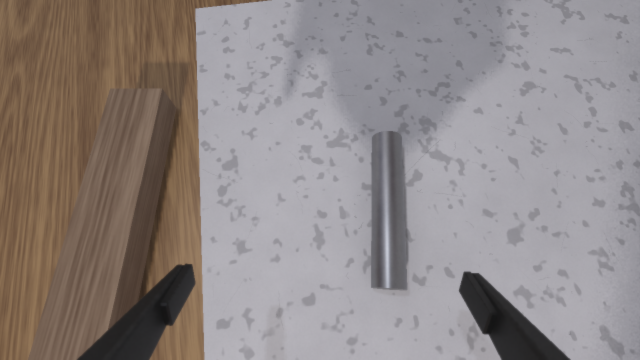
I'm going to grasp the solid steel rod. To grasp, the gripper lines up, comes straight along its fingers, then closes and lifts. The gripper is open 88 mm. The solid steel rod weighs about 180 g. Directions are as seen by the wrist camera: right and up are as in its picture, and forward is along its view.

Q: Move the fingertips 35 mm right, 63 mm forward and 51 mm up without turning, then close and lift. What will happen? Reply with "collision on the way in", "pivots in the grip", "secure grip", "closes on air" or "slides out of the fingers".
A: closes on air
